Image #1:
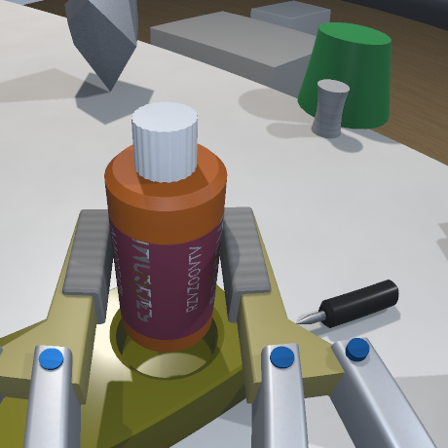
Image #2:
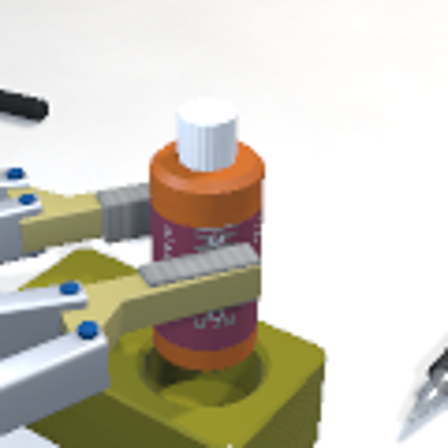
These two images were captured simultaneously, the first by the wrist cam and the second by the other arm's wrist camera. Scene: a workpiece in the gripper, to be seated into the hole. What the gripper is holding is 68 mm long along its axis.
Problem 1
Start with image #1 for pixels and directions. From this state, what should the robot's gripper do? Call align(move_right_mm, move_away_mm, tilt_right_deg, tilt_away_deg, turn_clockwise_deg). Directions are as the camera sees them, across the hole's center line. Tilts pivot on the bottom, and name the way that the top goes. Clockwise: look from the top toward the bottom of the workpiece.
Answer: align(0.1, -0.4, 0, 0, 0)

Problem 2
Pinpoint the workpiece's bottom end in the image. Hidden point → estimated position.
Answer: (166,317)

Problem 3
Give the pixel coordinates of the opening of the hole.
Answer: (167,330)

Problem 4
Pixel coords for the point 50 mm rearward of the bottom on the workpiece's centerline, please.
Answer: (165,187)

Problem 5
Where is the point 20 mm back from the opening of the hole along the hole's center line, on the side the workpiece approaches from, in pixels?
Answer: (166,291)

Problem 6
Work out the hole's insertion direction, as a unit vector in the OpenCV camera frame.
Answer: [0.05, 0.85, 0.53]

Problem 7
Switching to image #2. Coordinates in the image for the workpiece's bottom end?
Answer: (204,342)

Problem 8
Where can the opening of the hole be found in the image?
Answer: (203,361)

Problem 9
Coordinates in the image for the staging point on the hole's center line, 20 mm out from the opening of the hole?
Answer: (203,302)

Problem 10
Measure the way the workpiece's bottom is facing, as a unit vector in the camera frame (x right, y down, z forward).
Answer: [0.02, 0.85, 0.53]

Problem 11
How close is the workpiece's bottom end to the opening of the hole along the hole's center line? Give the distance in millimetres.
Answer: 6 mm

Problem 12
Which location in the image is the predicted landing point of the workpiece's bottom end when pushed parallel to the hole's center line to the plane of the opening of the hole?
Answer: (204,361)

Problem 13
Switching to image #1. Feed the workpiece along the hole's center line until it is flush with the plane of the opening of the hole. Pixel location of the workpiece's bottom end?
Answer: (166,329)
